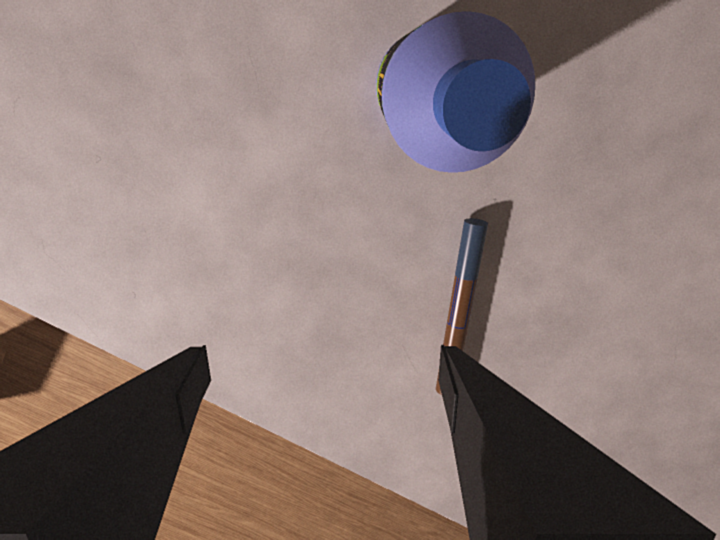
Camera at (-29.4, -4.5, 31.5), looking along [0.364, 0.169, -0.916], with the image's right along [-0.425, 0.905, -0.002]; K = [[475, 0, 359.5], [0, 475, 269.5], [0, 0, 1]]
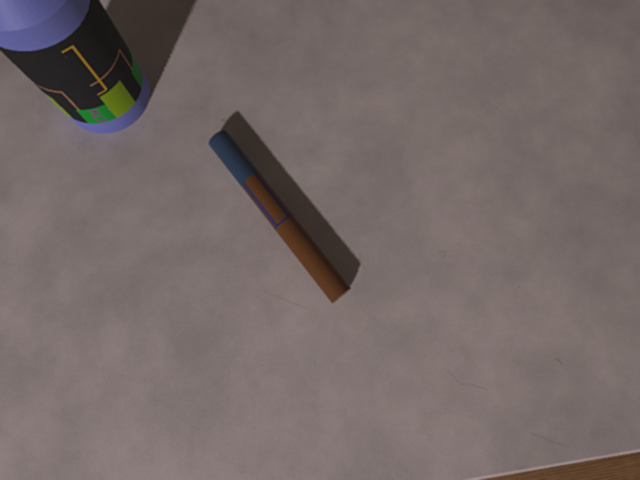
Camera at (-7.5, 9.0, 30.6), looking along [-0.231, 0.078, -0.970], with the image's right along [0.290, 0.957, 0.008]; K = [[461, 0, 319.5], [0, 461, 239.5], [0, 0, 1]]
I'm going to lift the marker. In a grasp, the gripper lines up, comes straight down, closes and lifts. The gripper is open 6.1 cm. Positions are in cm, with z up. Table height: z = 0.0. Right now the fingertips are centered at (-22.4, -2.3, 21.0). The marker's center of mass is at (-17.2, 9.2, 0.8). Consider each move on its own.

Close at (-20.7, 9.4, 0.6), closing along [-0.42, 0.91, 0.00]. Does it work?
Yes.

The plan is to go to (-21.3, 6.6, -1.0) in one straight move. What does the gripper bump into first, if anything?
The bottle

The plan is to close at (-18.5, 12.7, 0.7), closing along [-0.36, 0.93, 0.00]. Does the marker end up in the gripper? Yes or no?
No

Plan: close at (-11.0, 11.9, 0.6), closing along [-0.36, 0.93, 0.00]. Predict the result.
It's held firmly, and lifts cleanly.

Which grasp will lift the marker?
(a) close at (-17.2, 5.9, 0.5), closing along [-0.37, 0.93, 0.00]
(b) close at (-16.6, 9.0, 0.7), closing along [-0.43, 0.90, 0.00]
(b)

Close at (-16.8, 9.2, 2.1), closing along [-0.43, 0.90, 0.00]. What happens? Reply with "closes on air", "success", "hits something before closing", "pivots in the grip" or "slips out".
closes on air

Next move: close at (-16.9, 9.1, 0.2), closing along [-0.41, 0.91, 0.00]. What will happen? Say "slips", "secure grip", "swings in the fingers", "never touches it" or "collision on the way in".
secure grip

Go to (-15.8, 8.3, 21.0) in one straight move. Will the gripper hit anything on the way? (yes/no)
no

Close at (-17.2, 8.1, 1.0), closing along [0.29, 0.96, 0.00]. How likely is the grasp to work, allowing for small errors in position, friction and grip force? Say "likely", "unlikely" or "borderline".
borderline

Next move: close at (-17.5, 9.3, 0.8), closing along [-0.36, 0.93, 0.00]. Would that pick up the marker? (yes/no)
yes

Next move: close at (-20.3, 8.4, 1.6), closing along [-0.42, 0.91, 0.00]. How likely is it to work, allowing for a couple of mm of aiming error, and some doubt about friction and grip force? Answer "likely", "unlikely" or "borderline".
unlikely

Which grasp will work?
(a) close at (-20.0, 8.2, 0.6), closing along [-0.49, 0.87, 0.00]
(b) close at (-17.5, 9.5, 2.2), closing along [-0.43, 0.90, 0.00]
(a)
